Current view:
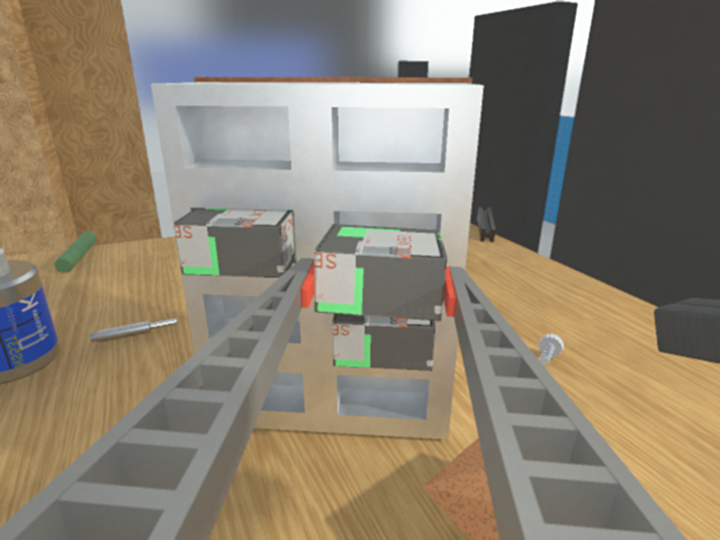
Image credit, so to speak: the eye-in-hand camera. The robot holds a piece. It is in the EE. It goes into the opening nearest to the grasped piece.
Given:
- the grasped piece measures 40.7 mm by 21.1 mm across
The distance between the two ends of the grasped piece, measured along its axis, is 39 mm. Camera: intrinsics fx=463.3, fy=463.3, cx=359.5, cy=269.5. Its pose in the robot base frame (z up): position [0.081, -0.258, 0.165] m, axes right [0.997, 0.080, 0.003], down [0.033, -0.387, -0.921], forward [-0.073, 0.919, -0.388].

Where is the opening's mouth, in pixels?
[386, 240]
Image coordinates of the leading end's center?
[384, 252]
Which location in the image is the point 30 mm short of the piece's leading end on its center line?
[380, 277]
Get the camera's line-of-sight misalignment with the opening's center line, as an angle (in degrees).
19 degrees
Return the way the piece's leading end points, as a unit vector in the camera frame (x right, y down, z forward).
[0.09, -0.30, 0.95]
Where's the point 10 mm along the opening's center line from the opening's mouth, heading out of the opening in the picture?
[385, 248]
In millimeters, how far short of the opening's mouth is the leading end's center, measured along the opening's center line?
8 mm
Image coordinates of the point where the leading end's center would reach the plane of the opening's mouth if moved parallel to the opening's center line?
[384, 246]
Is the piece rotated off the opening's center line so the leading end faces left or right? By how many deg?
Right, 1 degree
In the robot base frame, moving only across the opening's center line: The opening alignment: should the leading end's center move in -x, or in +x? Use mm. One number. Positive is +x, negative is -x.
1
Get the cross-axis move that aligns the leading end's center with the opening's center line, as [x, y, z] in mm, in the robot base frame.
[0.6, 0.0, 2.6]
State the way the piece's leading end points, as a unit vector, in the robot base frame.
[0.02, 1.00, -0.09]
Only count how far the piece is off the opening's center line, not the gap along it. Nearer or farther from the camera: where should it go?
nearer
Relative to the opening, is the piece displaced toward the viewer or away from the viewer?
Away from the viewer
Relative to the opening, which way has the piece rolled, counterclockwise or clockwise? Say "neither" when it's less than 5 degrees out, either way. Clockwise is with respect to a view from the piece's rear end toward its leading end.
neither
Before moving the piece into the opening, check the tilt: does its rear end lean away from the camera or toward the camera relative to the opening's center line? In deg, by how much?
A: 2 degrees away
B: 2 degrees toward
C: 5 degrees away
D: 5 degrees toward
D
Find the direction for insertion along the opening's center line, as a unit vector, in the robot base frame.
[0.00, 1.00, 0.00]
